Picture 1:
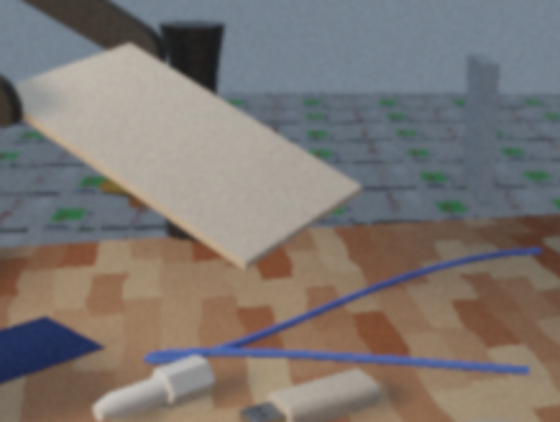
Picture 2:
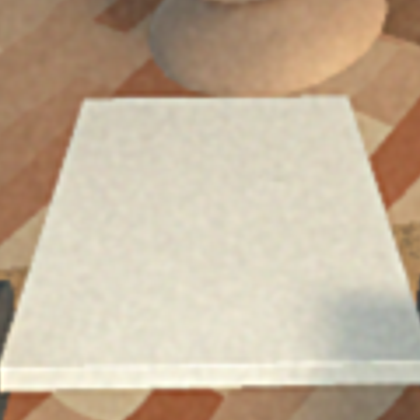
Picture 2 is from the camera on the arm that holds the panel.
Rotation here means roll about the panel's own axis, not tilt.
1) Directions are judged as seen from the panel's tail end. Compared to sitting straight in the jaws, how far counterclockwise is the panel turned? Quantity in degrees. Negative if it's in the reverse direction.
0.0
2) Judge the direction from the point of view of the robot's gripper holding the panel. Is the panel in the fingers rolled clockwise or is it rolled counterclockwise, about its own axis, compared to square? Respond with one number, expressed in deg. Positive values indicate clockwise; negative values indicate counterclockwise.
0.0
